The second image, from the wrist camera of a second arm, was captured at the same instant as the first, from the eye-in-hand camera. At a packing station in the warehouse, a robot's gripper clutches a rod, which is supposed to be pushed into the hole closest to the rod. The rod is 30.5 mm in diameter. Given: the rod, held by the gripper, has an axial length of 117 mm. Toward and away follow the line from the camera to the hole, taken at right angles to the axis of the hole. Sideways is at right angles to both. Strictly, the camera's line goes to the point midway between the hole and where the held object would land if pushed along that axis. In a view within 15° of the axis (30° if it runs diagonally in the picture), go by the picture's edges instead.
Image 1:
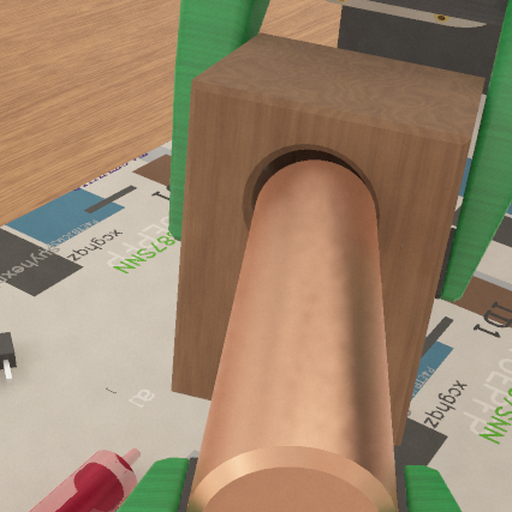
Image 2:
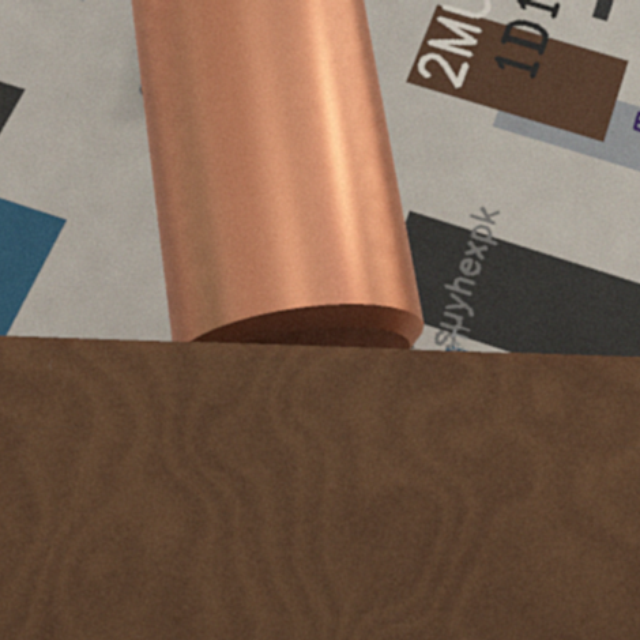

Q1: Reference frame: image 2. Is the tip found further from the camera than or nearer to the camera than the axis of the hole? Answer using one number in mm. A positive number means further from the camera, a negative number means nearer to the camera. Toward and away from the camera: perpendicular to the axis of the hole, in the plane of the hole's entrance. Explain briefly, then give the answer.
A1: Image 2: tip at [303, 363], hole at [320, 405]
Image 1: tip at [315, 215], hole at [310, 212]
Let g be the gap along the axis, d the offset away from image 2's camera, and s the offset to the right in image 2
s ≈ -2.3 mm
In image 2 it looks 5.0 mm out along the axis: 0.97 g - 0.23 d = 5.0
In image 1 it looks -0.2 mm out along the axis: 0.42 g + 0.83 d + 0.37 s = -0.2
Solving: g = 4.8 mm, d = -1.6 mm
Answer: -1.6

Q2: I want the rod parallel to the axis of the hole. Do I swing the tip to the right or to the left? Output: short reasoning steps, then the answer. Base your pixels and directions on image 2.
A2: Tip at [303, 363]
30 mm back along its center line: [269, 141]
If it were straight, that would be at [313, 139]
The difference has a component of 43.6 px to the left
At about 7.78 px/mm, that's 43.6 / 7.78 = 5.6 mm
Its back end leans asin(5.6 / 30) = 11° that way, so its tip points to the right
Answer: Left

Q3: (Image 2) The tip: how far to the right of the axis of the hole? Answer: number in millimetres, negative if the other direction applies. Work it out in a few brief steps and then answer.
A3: Tip at [303, 363], hole at [320, 405]
Gap along the axis ≈ 4.8 mm
Pushed straight in, it lands at [301, 401]
Its miss has a component of 19.4 px to the left
Scale that way ≈ 8.26 px/mm
Offset = 19.4 / 8.26 = 2.3 mm
Answer: -2.3

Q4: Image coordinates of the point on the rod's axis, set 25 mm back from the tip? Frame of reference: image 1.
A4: [312, 257]

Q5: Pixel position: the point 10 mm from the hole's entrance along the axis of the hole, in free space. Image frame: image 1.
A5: [301, 226]

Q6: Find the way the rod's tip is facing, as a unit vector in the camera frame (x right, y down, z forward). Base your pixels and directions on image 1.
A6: [0.00, -0.51, 0.86]

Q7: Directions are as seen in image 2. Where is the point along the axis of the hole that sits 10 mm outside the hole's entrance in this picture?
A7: [323, 327]

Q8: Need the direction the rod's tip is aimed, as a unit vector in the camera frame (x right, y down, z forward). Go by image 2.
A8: [0.16, 0.96, -0.24]

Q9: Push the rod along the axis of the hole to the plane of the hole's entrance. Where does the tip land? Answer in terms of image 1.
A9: [319, 208]

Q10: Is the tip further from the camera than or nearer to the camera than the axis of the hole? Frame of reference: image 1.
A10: Nearer

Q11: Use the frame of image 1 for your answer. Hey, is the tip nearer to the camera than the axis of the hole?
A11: Yes
